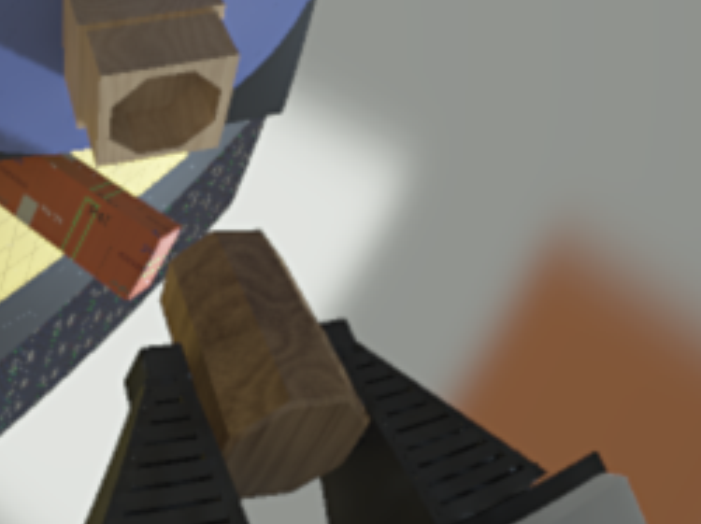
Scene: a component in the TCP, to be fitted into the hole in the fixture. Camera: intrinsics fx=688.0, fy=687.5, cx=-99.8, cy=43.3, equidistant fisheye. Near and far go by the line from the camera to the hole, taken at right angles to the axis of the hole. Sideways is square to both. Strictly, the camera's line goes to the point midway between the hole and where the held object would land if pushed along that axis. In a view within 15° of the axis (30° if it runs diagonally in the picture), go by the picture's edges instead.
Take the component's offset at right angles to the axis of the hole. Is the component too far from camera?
No
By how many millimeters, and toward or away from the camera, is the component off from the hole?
4.4 mm toward the camera.
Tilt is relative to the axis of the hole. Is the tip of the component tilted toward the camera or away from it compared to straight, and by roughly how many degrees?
Away from the camera, 23°
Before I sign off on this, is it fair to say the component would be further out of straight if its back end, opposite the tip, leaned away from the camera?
No
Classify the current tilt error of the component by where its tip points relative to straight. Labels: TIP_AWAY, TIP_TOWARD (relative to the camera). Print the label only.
TIP_AWAY
